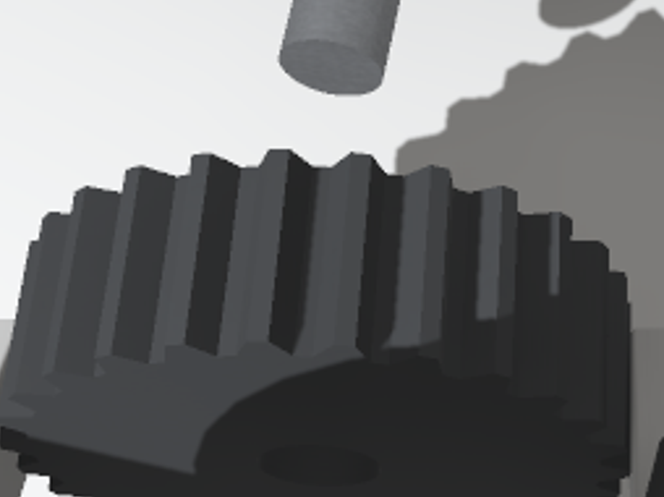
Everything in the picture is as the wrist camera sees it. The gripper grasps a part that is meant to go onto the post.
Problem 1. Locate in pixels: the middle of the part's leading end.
[335, 298]
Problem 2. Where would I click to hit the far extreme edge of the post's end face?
[326, 93]
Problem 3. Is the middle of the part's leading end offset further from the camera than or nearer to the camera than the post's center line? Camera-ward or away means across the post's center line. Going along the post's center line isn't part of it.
nearer
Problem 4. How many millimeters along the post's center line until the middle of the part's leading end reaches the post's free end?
25 mm
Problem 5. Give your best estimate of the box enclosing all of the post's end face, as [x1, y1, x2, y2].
[278, 39, 383, 95]
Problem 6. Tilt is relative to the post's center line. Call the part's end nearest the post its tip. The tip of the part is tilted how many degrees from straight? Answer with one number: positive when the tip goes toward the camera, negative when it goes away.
-3°
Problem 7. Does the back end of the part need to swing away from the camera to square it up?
Yes
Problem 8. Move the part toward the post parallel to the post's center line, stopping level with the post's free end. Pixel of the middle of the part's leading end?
[384, 71]
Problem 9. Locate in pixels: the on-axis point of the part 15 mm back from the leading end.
[321, 448]
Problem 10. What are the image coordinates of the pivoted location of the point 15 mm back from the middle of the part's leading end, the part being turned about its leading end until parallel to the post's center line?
[302, 449]
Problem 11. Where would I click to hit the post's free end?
[331, 68]
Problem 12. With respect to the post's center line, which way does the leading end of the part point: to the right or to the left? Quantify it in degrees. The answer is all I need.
left, 6 degrees
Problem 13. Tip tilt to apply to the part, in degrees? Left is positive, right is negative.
-6°
